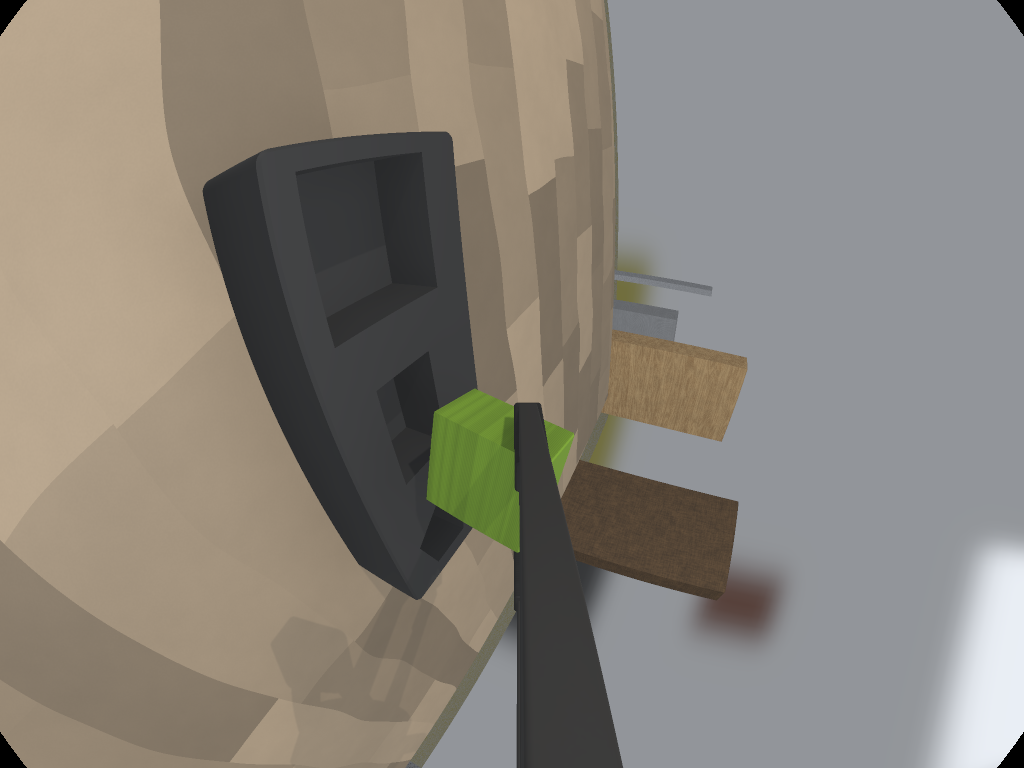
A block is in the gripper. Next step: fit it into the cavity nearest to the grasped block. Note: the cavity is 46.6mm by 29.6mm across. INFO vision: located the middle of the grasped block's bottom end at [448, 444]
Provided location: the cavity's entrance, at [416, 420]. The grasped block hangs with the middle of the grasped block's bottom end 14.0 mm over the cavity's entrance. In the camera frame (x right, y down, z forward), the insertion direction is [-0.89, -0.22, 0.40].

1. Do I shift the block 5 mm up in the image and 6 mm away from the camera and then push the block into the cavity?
No. That move goes the wrong way. Tilt the block's rear end 8 degrees up in the image and 4 degrees towards the camera, pivoting on its leading end. Twist it 13 degrees counterclockwise, as seen from its rear end. Move the block 5 mm up in the image and 6 mm towards the camera. Then slide it straight in.

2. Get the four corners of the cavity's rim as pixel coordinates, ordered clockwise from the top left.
[376, 391], [428, 350], [446, 441], [406, 484]

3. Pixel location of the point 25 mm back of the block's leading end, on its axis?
[503, 473]

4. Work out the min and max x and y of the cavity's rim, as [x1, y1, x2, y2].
[376, 350, 446, 484]

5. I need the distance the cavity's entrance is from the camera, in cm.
15.3 cm

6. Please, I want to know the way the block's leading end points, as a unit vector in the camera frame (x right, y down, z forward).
[-0.86, -0.37, 0.36]

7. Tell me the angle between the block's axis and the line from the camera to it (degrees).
64 degrees

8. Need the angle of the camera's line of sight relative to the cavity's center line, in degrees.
54 degrees

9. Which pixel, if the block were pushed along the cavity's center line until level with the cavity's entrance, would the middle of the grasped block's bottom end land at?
[420, 434]
